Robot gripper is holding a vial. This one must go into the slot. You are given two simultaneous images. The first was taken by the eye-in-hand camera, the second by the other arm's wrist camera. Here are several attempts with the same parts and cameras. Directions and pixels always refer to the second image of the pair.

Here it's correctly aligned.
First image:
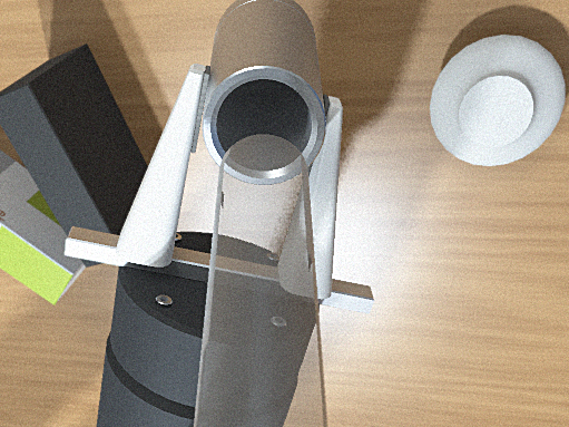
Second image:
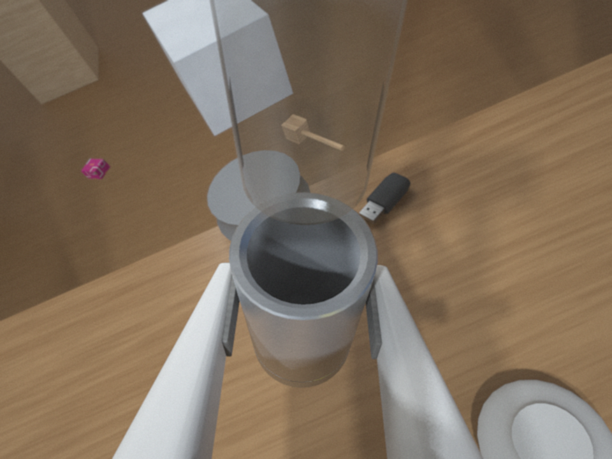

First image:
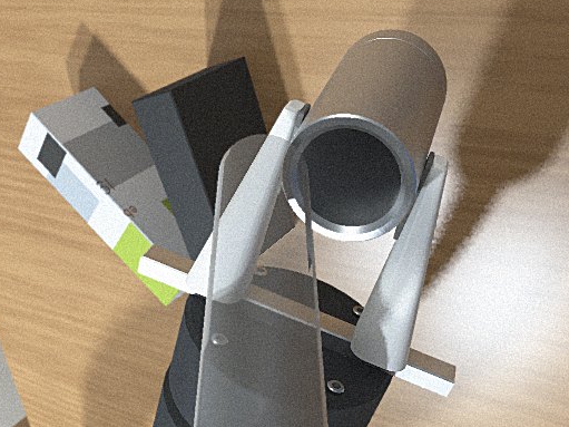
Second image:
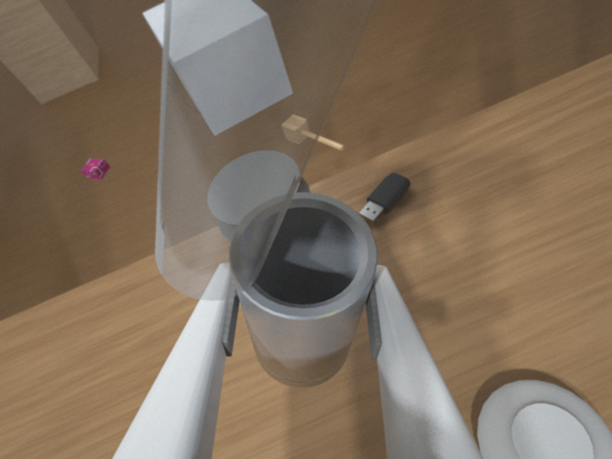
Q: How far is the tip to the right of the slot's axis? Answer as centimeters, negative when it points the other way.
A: -1.87
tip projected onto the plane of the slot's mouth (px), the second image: (213, 263)
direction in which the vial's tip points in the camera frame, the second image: [-0.31, 0.58, 0.75]
